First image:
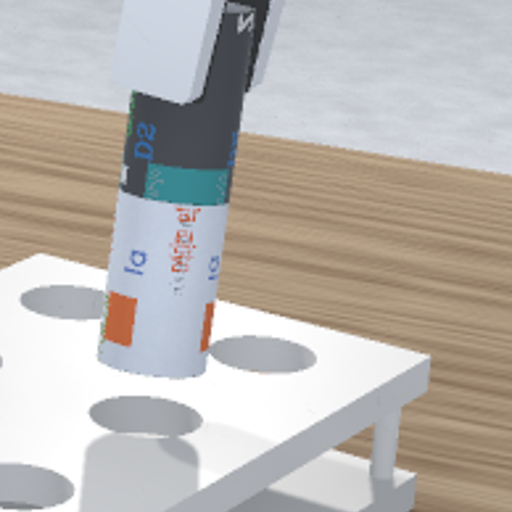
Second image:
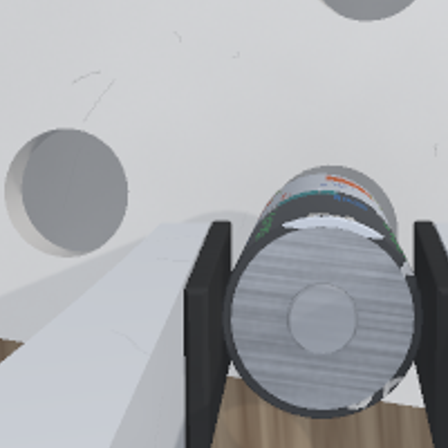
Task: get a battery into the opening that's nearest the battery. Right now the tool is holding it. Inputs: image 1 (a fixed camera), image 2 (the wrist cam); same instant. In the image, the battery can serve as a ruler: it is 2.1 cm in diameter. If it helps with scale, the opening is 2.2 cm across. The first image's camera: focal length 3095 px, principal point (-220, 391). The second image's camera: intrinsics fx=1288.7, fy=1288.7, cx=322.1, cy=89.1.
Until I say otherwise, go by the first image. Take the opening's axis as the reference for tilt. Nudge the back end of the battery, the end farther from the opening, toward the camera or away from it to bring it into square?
Toward the camera
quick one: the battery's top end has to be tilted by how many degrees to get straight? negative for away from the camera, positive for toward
+8°
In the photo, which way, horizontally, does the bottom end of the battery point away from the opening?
Left
